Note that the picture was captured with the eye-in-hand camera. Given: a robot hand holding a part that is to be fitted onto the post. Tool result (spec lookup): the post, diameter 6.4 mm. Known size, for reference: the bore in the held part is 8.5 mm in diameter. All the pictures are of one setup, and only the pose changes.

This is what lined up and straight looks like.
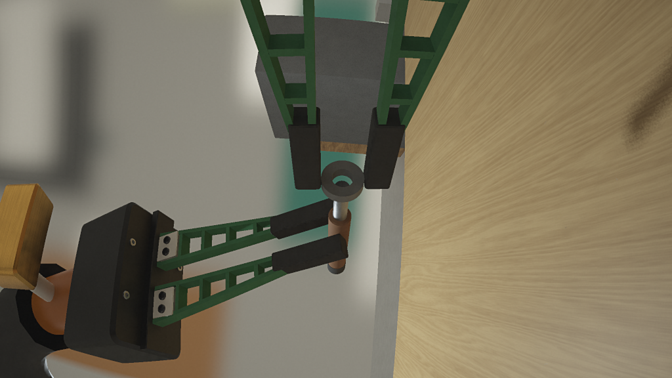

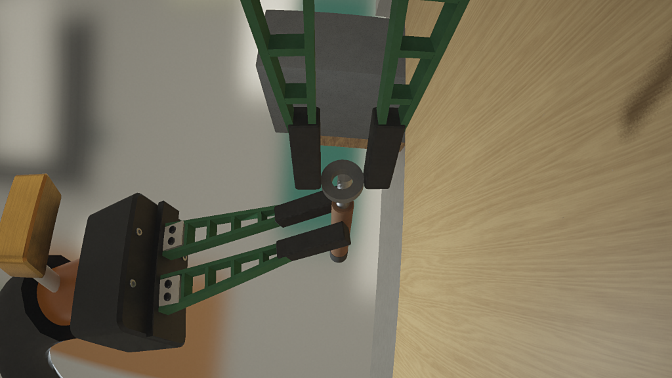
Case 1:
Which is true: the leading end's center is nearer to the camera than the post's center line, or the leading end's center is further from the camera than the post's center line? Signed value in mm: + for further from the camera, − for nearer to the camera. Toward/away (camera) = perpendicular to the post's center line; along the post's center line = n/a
-6.8
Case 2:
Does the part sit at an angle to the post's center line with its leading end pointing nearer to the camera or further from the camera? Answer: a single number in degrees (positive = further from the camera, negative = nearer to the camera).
10
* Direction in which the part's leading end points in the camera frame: [0.04, 0.38, 0.92]
